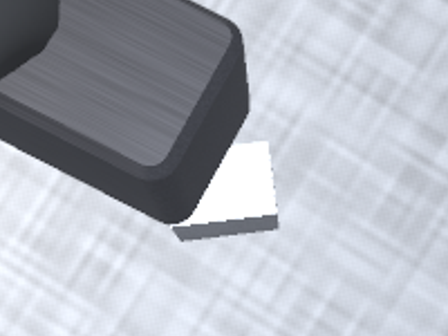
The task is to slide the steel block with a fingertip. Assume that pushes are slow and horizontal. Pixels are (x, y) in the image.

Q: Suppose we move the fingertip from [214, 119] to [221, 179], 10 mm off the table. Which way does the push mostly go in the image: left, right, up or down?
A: down

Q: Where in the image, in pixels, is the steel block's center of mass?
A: [222, 193]

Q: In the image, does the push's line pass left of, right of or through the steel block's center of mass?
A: Through it

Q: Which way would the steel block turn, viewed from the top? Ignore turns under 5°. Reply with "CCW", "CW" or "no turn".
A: no turn
